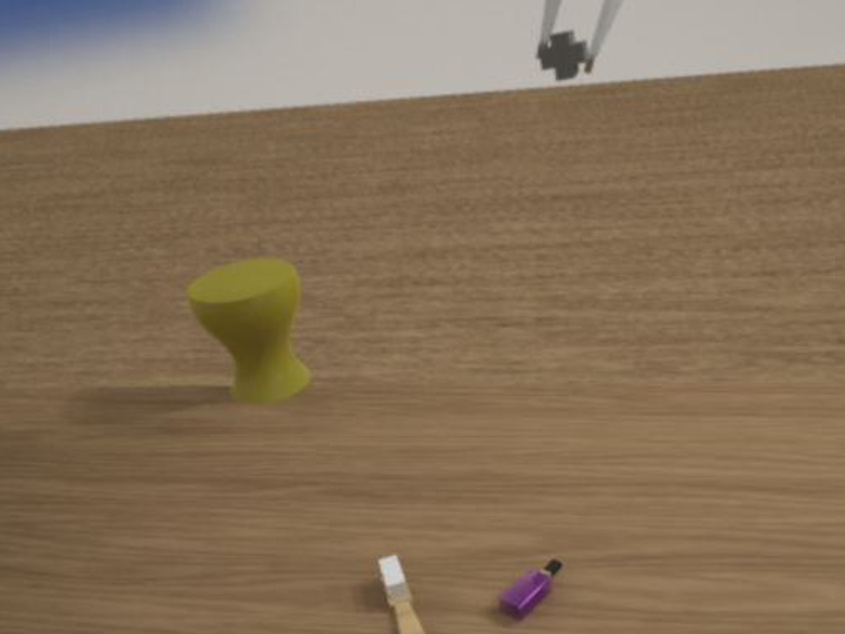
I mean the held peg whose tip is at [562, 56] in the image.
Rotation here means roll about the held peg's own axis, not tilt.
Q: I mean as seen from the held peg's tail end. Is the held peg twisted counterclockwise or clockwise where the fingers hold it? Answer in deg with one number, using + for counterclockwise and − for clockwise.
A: -25
